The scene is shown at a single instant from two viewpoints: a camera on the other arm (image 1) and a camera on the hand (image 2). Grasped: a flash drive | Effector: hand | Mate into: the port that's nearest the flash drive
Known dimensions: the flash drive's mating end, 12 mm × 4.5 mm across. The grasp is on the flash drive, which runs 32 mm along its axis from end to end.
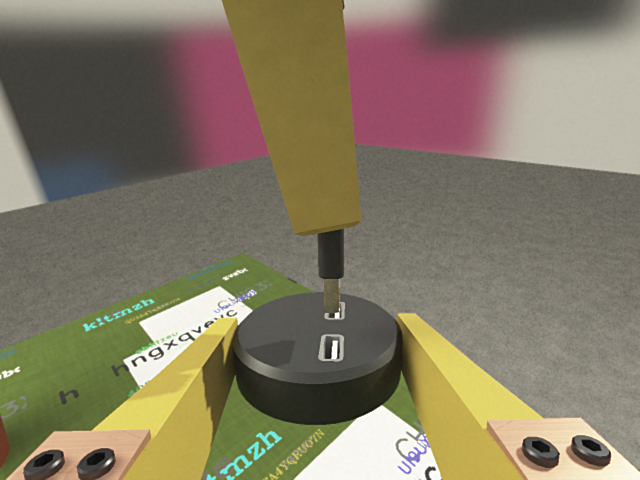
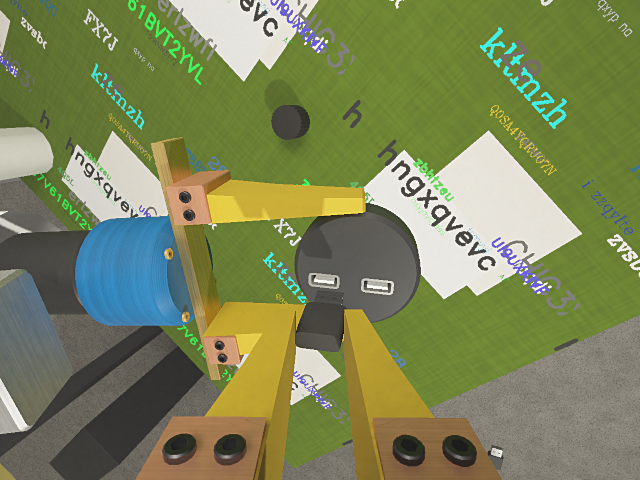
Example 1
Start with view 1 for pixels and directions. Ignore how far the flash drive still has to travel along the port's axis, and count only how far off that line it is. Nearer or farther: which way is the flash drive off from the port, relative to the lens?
Farther
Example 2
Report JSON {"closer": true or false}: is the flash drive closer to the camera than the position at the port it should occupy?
{"closer": false}
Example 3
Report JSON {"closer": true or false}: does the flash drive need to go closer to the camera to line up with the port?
{"closer": true}
